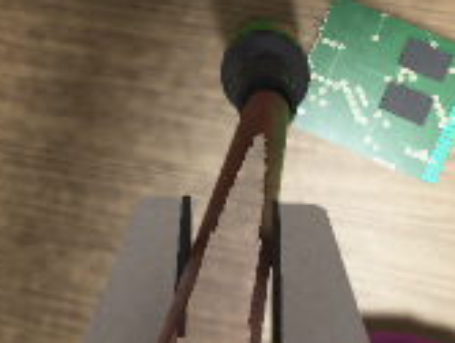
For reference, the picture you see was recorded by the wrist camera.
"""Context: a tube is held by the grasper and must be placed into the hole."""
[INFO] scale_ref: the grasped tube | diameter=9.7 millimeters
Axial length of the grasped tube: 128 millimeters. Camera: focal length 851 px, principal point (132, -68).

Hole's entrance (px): (266, 105)
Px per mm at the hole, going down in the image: 4.5
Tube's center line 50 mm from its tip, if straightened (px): (270, 185)
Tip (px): (266, 113)
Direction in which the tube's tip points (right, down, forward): [0.21, -0.02, 0.98]
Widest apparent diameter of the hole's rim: 49 px
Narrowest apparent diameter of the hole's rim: 47 px
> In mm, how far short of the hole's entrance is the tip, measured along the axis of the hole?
Can't tell exactly from nearly end-on: about 0 to 19 mm. A side view would settle it.
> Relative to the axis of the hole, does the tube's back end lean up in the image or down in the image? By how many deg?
0°
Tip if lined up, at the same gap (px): (267, 112)
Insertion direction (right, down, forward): [0.14, -0.02, 0.99]
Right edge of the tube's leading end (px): (289, 114)
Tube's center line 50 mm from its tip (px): (249, 184)
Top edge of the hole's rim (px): (266, 81)
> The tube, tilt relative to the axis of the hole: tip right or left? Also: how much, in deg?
Right, 4°
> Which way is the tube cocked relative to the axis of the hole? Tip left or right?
Right
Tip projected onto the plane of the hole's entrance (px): (266, 105)
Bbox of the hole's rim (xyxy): [242, 81, 291, 129]
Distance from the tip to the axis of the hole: 0 mm
